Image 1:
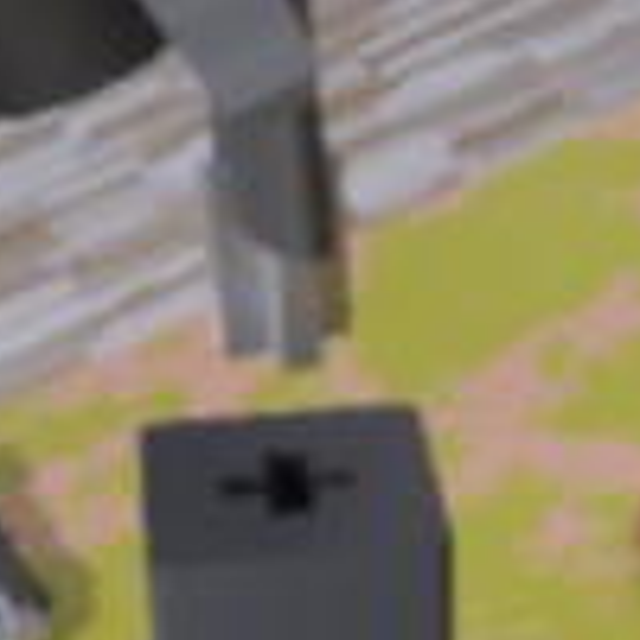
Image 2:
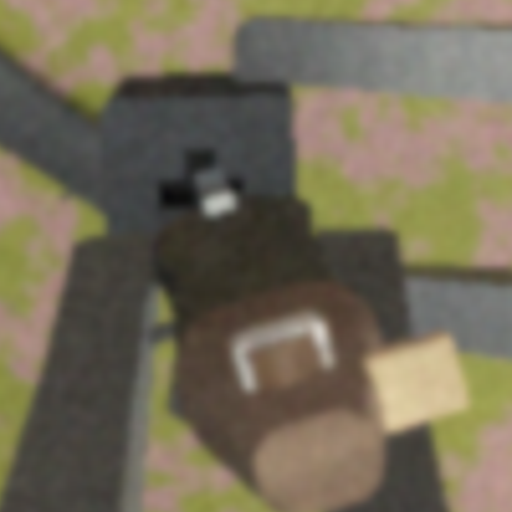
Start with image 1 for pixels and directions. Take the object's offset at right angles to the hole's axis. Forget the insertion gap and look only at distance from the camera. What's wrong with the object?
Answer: Too close to the camera.
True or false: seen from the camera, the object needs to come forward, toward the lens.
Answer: False
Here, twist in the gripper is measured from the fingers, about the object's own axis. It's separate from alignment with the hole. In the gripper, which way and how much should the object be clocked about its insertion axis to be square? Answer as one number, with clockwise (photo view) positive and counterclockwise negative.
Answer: 14°
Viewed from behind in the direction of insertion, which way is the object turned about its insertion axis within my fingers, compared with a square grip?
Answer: Anticlockwise
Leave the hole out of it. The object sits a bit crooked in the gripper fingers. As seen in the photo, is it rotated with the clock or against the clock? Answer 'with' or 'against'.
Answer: against
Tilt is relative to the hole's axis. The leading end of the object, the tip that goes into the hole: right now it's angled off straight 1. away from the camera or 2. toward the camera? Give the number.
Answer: 1
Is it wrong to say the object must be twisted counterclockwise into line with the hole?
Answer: Yes
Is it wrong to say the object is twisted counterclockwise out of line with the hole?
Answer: No
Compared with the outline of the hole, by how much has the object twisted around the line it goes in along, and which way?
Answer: Anticlockwise, 14°.
